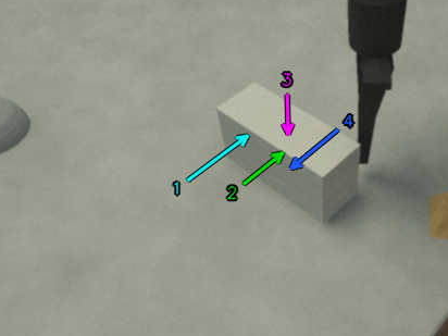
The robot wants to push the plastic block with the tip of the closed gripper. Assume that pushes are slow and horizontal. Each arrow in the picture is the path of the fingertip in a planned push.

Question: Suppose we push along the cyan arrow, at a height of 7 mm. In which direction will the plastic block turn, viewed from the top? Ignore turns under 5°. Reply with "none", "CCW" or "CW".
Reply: CW
